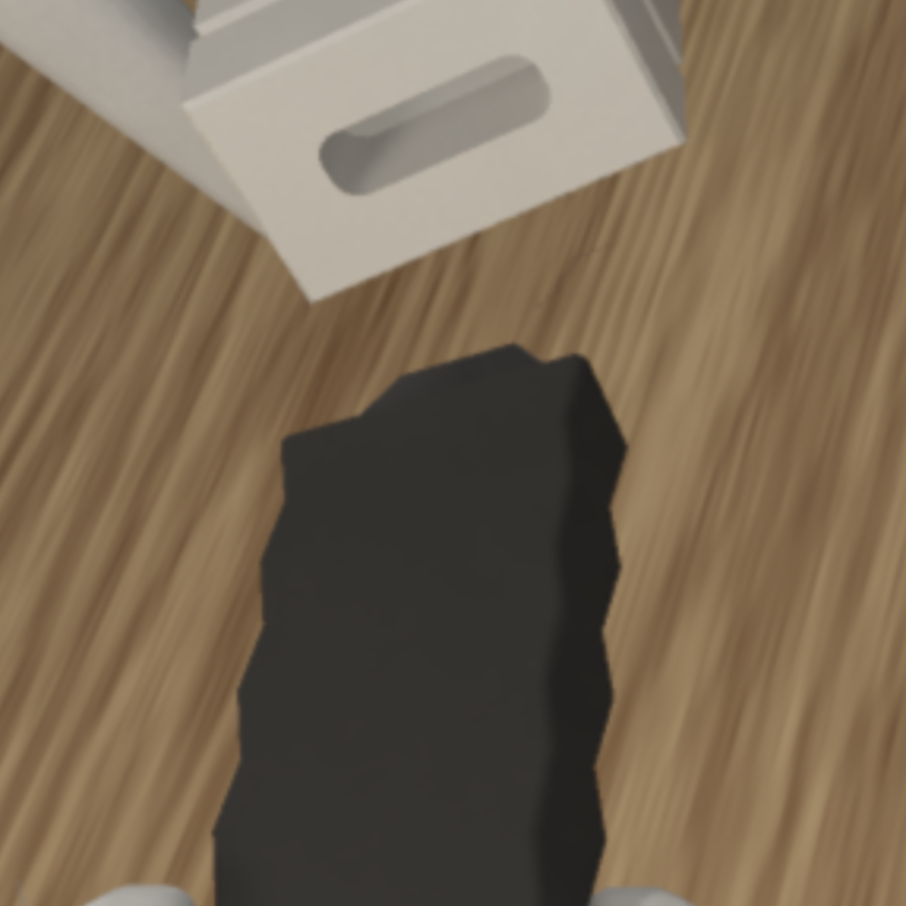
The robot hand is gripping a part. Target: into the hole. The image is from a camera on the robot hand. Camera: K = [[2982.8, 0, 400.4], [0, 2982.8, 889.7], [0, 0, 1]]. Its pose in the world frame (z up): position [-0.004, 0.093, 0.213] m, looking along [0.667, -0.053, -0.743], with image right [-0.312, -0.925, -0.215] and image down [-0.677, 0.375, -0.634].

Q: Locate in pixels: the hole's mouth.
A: [433, 126]
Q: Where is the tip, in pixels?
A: [461, 371]
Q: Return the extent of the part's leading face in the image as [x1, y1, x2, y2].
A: [396, 343, 527, 398]
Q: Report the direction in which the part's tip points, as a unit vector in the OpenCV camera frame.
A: [0.08, -0.74, 0.67]
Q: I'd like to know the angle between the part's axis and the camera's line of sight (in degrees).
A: 38°
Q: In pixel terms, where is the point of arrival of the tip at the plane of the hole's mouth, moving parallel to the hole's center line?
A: [469, 184]
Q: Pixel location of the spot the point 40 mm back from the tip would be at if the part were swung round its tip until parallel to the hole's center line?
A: [442, 840]
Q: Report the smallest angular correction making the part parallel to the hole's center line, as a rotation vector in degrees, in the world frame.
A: [0, 1, 3]
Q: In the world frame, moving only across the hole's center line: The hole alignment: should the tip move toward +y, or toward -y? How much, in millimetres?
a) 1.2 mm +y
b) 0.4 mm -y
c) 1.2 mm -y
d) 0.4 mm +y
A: a
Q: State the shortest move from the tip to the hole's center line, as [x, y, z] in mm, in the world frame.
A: [0.8, 1.2, 4.6]
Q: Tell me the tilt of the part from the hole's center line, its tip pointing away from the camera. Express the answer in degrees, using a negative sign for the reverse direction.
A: -2
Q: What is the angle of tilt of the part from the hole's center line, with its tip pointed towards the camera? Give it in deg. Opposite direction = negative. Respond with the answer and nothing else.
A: +2
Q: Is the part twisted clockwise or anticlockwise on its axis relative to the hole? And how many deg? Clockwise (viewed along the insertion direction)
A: Clockwise, 5°
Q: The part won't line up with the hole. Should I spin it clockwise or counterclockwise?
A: Spin it 5° counterclockwise.
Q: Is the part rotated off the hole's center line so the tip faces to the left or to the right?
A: Right
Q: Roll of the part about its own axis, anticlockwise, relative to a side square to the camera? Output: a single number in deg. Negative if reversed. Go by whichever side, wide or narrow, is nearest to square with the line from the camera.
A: +27
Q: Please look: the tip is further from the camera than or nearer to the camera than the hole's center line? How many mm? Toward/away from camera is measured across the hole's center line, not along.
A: Further, 4.2 mm
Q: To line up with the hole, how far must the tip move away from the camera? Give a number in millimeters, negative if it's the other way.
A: -4.2
